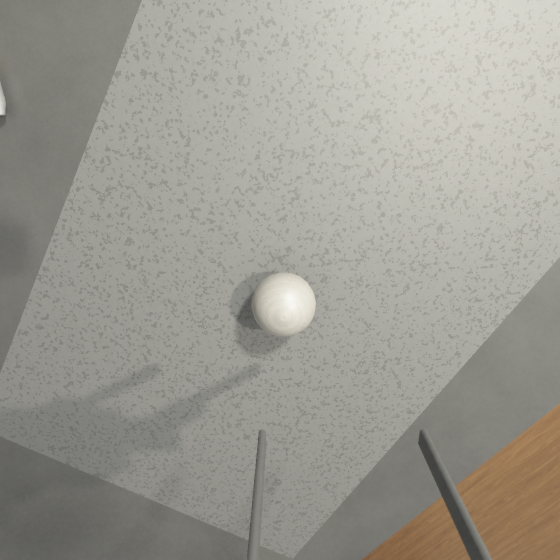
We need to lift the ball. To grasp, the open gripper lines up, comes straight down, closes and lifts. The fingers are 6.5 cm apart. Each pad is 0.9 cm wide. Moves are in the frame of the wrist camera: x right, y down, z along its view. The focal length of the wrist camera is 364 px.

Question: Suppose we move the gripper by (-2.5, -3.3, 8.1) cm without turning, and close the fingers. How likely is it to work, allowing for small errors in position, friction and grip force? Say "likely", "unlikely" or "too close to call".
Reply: unlikely

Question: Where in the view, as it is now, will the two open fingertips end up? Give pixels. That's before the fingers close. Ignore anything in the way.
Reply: (232, 333) and (332, 332)

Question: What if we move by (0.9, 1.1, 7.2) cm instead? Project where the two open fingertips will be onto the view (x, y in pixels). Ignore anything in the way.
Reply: (285, 405) and (390, 404)

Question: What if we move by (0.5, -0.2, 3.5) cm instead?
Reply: (278, 404) and (402, 404)
